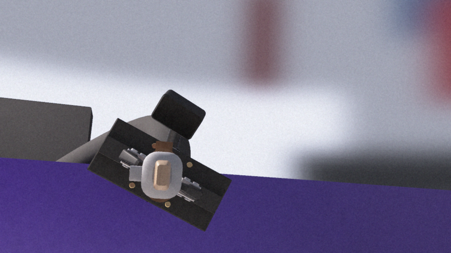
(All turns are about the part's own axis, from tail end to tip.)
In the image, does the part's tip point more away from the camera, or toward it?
toward
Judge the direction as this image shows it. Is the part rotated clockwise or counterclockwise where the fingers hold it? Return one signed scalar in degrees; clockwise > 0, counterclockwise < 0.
-25
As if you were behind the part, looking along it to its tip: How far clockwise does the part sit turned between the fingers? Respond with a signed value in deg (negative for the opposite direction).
25
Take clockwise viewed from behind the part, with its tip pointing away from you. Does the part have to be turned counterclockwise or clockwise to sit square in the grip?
counterclockwise
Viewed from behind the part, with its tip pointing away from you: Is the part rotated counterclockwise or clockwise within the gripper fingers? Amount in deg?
clockwise, 25°
